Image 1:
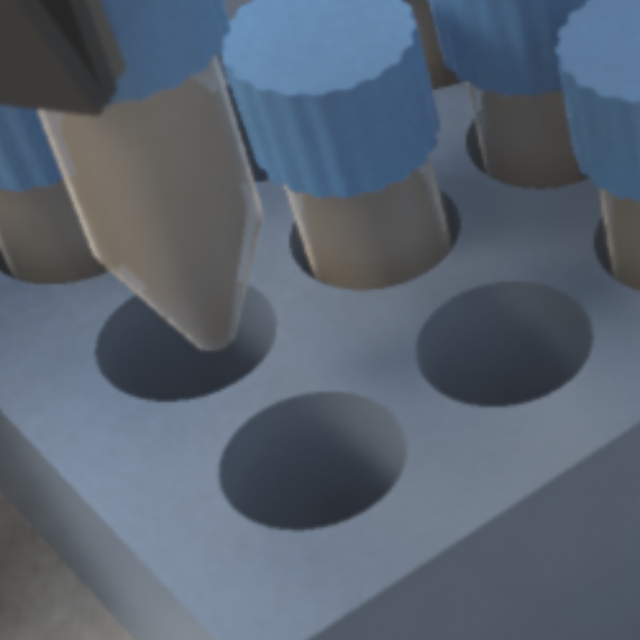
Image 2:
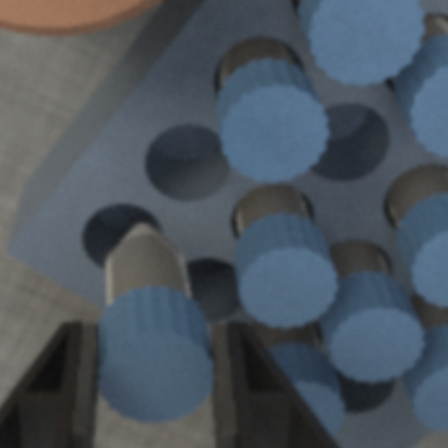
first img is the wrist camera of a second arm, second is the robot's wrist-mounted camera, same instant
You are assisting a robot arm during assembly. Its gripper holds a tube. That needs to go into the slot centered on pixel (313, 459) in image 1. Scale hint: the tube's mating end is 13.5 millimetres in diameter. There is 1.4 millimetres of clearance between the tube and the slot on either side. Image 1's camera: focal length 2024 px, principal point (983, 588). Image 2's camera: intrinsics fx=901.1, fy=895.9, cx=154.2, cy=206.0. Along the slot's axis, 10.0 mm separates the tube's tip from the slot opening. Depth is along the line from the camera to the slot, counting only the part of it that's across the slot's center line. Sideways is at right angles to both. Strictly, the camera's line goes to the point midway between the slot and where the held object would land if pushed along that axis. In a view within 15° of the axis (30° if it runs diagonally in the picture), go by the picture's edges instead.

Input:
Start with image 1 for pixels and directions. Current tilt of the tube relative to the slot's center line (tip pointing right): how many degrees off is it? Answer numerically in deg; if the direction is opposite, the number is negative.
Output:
-2

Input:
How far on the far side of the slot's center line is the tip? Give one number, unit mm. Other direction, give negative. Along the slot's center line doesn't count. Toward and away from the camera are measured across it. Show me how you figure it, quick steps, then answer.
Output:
Image 1: tip at (215, 337), slot at (313, 459)
Image 2: tip at (142, 231), slot at (123, 239)
Let g be the gap along the axis, d the offset away from image 1's camera, and s the offset to the right in image 1
s ≈ -4.1 mm
In image 1 it looks 12.3 mm out along the axis: 0.69 g + 0.72 d + 0.01 s = 12.3
In image 2 it looks -1.6 mm out along the axis: 0.52 g - 0.53 d + 0.67 s = -1.6
Solving: g = 10.0 mm, d = 7.6 mm
Final answer: +7.6

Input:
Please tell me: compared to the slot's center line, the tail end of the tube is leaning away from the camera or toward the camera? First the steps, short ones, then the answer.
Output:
If it were straight, the tube would be seen about 48° from end-on
It's seen about 50° from end-on
Its tail end leans 50 - 48 = 2° away from the camera, so its tip points toward the camera
Final answer: away
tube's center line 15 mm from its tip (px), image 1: (167, 197)
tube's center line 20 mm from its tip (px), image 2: (148, 294)
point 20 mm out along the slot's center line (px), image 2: (119, 297)
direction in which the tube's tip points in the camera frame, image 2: [-0.06, -0.49, 0.87]
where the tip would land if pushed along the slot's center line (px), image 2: (143, 205)
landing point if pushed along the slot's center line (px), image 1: (246, 415)

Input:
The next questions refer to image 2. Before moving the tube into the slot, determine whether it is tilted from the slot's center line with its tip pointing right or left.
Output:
left

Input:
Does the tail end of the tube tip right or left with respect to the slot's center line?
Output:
right
